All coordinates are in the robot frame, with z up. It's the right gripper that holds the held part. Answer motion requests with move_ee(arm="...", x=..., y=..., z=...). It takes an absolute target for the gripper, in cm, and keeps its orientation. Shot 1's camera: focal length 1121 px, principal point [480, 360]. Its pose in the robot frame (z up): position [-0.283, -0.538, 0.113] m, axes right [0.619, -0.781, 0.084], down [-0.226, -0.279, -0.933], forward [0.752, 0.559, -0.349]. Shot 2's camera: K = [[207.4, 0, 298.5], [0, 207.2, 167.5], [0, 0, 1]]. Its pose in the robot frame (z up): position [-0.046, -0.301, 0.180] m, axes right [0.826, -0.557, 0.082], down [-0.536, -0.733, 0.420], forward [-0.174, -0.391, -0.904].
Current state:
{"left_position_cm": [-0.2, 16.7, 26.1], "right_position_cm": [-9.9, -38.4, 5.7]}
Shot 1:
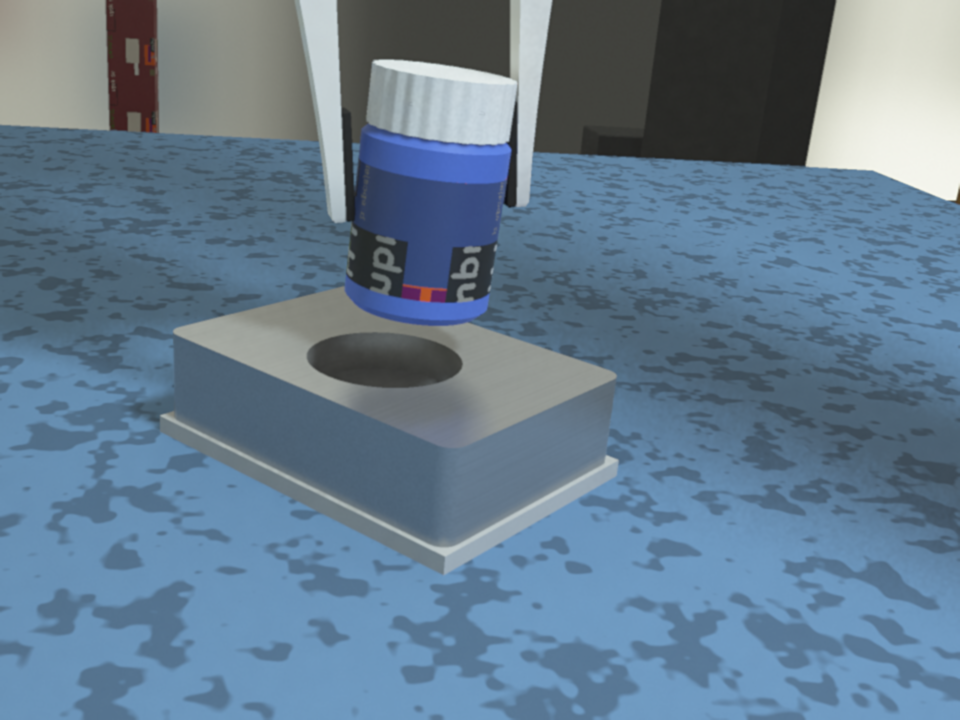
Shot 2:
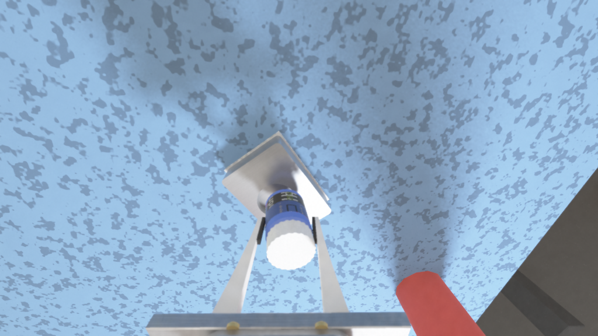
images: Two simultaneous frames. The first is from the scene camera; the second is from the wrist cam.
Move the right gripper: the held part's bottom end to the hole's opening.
move_ee(arm="right", x=-10.7, y=-38.3, z=4.6)

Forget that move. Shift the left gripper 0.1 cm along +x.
move_ee(arm="left", x=-0.1, y=16.7, z=26.1)
